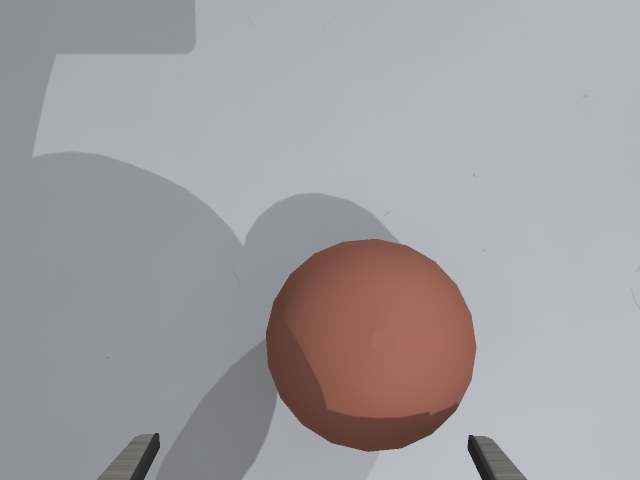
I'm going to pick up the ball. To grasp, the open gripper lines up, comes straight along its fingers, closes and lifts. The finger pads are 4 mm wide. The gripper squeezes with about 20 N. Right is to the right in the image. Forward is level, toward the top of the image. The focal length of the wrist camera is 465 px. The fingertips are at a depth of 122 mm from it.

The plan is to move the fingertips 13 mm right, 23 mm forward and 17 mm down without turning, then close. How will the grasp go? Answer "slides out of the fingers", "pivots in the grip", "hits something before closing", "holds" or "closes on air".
holds

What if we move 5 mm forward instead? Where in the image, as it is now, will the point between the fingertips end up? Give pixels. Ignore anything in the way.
[314, 418]
